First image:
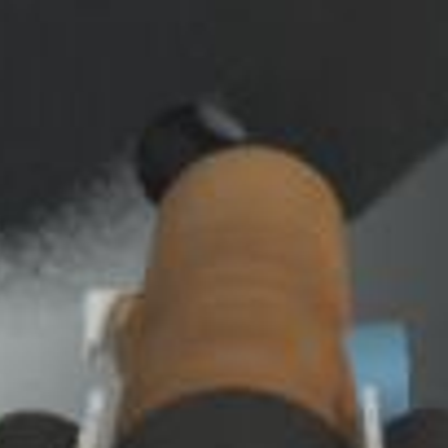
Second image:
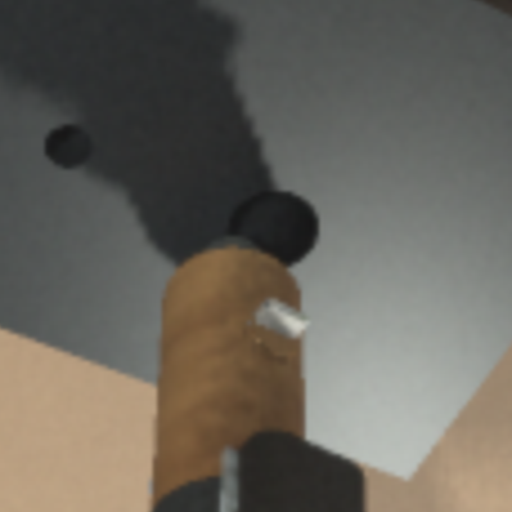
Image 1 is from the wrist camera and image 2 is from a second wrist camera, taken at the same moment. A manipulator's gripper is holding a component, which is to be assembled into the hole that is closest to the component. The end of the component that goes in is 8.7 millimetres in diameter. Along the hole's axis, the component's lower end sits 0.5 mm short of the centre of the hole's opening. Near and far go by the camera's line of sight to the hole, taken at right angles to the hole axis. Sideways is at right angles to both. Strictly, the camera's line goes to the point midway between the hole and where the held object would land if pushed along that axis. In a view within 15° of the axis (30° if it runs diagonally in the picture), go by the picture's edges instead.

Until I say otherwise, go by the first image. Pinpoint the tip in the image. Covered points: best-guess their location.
x=252, y=195

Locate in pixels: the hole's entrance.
x=194, y=163

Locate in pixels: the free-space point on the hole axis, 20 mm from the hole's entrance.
x=136, y=288

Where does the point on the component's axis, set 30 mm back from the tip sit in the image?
x=238, y=420

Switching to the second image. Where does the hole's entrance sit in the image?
x=273, y=231

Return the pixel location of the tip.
x=232, y=260

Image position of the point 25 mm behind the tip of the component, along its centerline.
x=230, y=425

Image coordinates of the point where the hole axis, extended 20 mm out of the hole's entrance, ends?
x=291, y=342

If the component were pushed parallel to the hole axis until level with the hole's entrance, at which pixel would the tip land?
x=231, y=257

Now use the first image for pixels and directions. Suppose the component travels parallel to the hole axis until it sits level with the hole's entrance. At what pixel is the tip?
x=252, y=193

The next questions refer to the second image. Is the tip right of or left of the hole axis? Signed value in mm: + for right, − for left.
-4.5

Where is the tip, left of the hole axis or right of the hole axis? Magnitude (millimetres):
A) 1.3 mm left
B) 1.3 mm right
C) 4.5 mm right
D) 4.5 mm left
D

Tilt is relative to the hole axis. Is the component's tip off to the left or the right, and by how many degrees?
The right, 5°

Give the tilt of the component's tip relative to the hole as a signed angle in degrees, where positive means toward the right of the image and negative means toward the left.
+5°

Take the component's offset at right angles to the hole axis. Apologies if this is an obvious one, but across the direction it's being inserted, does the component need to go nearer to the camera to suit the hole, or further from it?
nearer

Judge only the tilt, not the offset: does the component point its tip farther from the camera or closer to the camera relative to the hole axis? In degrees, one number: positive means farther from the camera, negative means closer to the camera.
-5

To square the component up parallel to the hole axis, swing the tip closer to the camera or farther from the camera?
Farther
